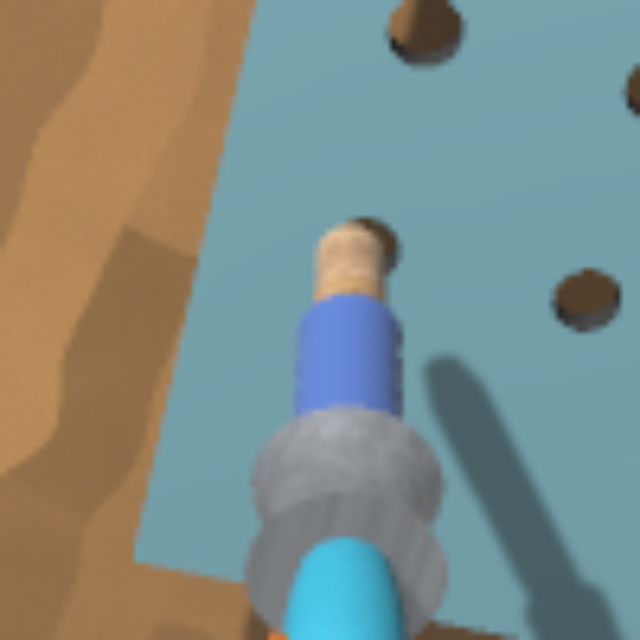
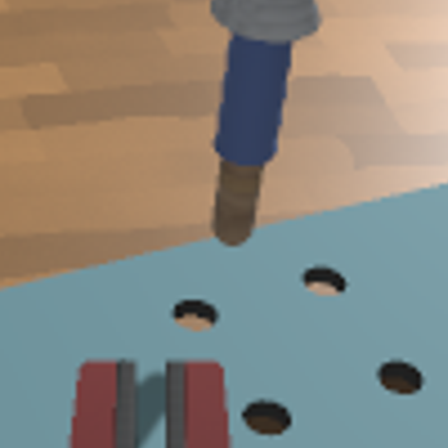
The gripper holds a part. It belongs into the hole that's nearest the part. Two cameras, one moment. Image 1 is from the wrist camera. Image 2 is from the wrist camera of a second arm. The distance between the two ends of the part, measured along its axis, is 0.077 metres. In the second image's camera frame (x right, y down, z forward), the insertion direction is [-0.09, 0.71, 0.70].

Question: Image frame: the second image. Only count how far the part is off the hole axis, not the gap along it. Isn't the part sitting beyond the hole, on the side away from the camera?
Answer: Yes
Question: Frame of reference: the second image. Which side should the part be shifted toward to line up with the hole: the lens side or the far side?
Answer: the lens side
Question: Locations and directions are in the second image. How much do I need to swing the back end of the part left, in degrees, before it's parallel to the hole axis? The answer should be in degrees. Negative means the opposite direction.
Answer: 0
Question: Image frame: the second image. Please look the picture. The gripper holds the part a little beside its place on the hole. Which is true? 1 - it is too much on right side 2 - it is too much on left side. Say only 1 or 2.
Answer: 1
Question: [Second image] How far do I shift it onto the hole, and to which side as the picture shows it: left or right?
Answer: 3.7 mm to the left
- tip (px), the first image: (351, 246)
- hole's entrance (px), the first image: (364, 250)
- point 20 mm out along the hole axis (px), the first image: (364, 352)
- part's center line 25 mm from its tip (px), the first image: (349, 385)
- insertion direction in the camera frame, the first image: [0.00, -0.64, 0.77]
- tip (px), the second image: (230, 237)
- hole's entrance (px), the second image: (195, 314)
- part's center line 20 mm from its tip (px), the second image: (247, 132)
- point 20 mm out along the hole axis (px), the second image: (209, 215)
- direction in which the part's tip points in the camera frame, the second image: [-0.09, 0.71, 0.70]
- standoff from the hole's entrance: 11.9 mm
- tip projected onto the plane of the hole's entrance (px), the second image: (222, 294)
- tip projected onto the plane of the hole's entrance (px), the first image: (351, 189)
